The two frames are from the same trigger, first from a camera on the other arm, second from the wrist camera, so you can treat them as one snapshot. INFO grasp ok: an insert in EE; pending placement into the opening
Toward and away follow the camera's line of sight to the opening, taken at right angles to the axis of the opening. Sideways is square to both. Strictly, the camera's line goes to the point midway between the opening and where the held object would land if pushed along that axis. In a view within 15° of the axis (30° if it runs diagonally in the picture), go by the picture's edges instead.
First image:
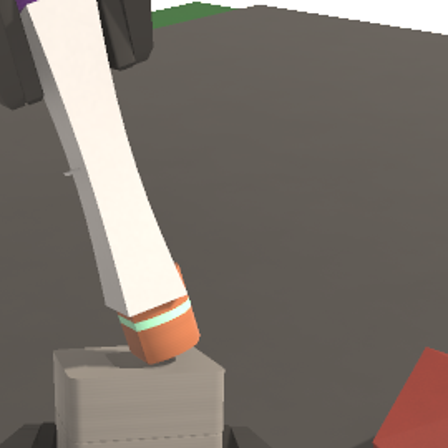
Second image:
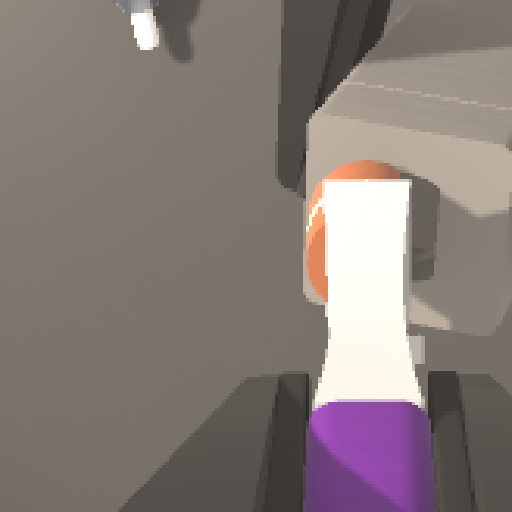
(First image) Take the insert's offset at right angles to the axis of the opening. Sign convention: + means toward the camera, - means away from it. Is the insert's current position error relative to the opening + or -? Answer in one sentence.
The error is +.
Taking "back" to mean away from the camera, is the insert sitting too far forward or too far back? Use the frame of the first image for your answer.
too far forward
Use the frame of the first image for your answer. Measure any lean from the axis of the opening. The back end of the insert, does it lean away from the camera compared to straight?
No
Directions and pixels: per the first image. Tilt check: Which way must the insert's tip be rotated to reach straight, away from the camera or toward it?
The tip must be rotated 4° toward the camera.
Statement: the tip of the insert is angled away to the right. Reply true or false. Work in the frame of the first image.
true
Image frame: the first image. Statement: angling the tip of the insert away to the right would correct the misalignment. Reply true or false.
false
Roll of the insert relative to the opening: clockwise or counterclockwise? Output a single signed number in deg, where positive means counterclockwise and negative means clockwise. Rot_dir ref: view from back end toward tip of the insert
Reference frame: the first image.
3
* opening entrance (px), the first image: (133, 359)
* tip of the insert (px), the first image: (161, 351)
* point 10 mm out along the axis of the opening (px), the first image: (133, 285)
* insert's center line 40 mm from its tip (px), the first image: (61, 41)
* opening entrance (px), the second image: (403, 227)
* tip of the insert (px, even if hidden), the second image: (366, 211)
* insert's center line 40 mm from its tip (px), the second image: (369, 445)
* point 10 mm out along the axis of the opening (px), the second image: (372, 273)
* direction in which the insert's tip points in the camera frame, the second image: [0.01, -0.59, 0.81]
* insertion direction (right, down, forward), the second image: [0.32, -0.54, 0.78]
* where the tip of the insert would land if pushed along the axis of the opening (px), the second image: (370, 206)
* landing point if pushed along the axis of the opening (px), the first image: (161, 360)
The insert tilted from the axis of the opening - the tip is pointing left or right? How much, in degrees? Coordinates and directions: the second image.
left, 16 deg
